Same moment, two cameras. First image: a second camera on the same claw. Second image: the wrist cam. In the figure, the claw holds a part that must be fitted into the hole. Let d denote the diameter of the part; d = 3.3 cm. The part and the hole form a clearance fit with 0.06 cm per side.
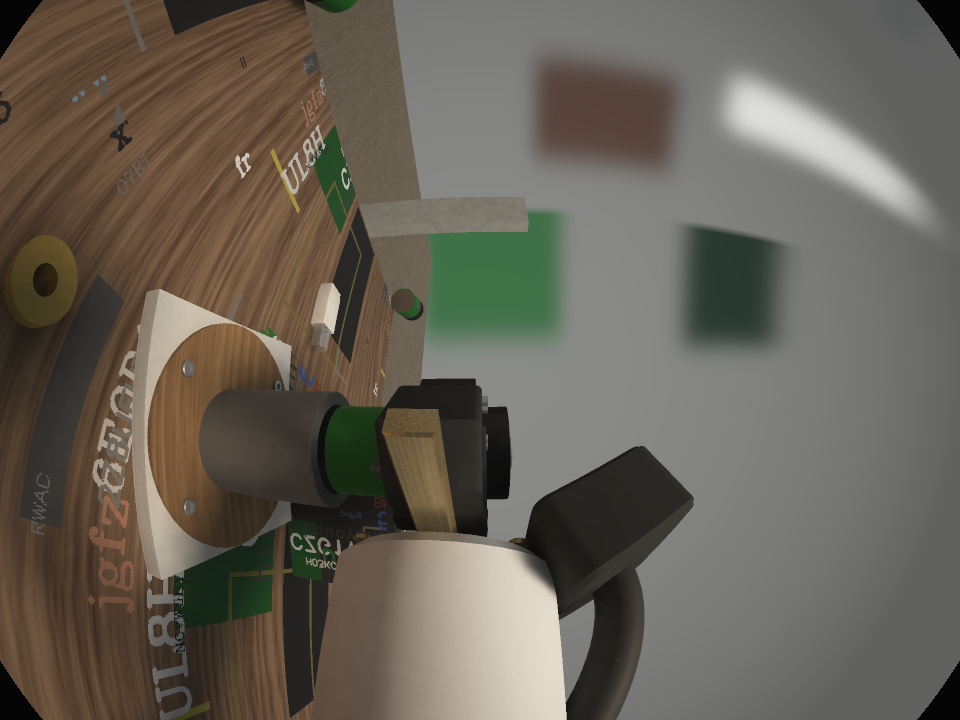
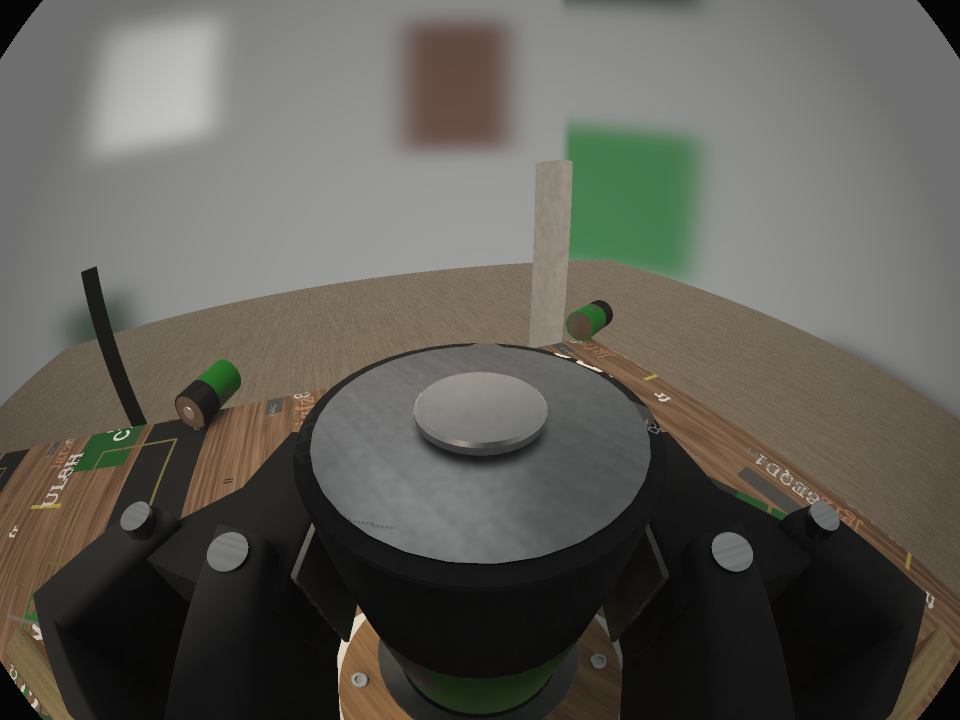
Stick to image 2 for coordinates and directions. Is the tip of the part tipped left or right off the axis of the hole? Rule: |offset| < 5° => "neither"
neither
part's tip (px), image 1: (342, 449)
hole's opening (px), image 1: (337, 449)
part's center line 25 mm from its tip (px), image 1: (406, 452)
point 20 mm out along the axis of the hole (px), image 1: (387, 452)
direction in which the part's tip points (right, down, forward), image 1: [-1.00, 0.01, 0.01]
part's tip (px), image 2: (479, 643)
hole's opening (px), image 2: (478, 647)
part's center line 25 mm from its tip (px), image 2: (479, 598)
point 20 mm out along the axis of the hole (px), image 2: (478, 615)
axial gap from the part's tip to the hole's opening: 2.0 mm
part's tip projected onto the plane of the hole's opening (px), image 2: (479, 646)
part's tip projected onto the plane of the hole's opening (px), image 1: (337, 449)
